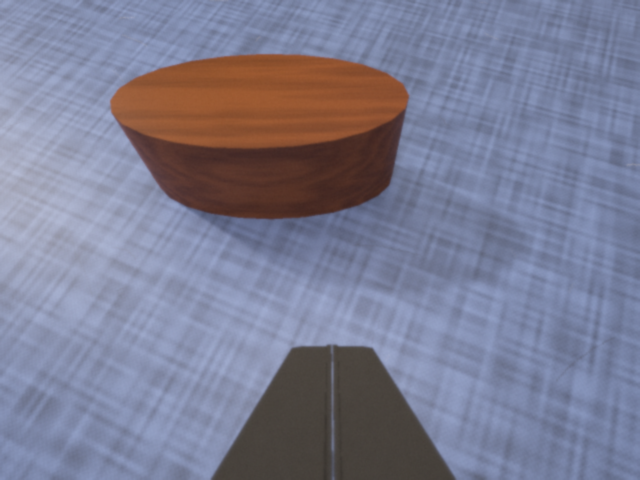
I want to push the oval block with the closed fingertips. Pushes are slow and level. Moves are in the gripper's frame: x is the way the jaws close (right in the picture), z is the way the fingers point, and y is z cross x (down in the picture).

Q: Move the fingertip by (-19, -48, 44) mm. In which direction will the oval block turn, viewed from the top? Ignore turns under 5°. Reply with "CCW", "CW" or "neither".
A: neither
